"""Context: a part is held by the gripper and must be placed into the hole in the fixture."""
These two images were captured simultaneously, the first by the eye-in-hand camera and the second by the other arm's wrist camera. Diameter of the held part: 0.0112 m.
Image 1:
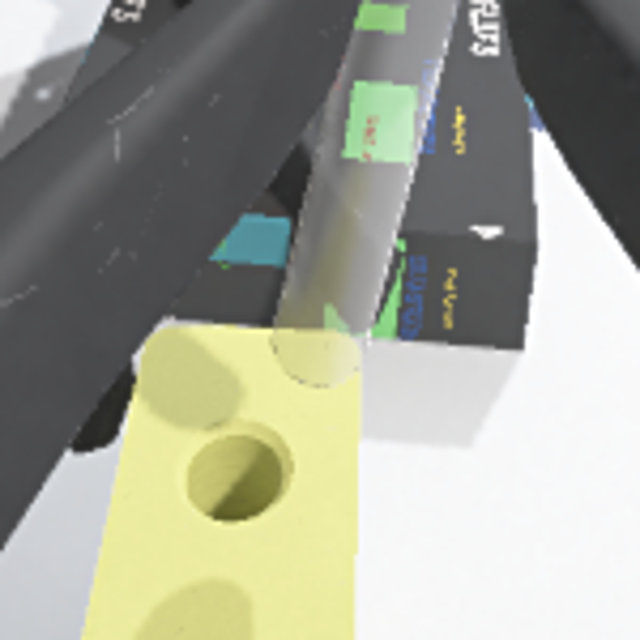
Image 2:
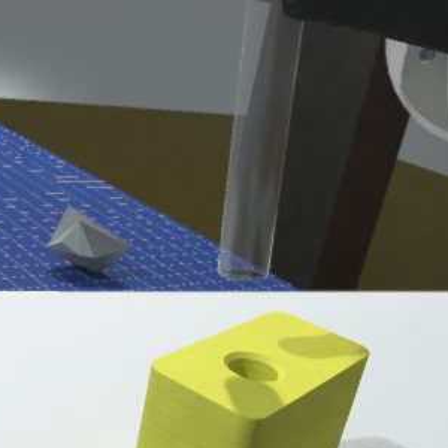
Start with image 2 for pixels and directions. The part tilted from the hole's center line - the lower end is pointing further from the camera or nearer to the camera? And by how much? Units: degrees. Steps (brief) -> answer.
If it were straight, the part would be seen about 71° from end-on
It's seen about 75° from end-on
Its rear end leans 75 - 71 = 4° further from the camera, so its lower end points nearer to the camera
Answer: 4° nearer

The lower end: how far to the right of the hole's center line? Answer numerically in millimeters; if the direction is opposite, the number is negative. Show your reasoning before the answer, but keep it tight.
Lower end at [242, 275], hole at [254, 366]
Gap along the axis ≈ 18.6 mm
Pushed straight in, it lands at [224, 350]
Its miss has a component of 32.6 px to the left
Scale that way ≈ 4.4 px/mm
Offset = 32.6 / 4.4 = 7.4 mm
Answer: -7.4

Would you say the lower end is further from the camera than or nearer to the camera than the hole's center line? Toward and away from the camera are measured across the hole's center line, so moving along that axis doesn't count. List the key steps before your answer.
Image 2: lower end at [242, 275], hole at [254, 366]
Image 1: lower end at [316, 351], hole at [234, 469]
Let g be the gap along the axis, d the offset away from image 2's camera, and s the offset to the right in image 2
s ≈ -7.4 mm
In image 2 it looks 18.6 mm out along the axis: 0.91 g + 0.43 d + 0.01 s = 18.6
In image 1 it looks 11.7 mm out along the axis: 0.66 g - 0.68 d - 0.32 s = 11.7
Solving: g = 18.5 mm, d = 4.2 mm
Answer: further

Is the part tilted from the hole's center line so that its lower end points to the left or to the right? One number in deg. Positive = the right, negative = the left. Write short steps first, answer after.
Lower end at [242, 275]
50 mm back along its center line: [273, 27]
If it were straight, that would be at [299, 30]
The difference has a component of 27.1 px to the left
At about 5.21 px/mm, that's 27.1 / 5.21 = 5.2 mm
Its rear end leans asin(5.2 / 50) = 6° that way, so its lower end points to the right
Answer: 6

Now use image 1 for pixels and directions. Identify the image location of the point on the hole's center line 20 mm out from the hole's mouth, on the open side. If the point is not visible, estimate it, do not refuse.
[244, 336]

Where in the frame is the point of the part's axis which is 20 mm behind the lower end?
[351, 213]

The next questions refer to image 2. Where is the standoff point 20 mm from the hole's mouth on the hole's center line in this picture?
[275, 283]

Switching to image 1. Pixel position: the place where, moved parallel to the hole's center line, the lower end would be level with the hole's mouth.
[305, 474]
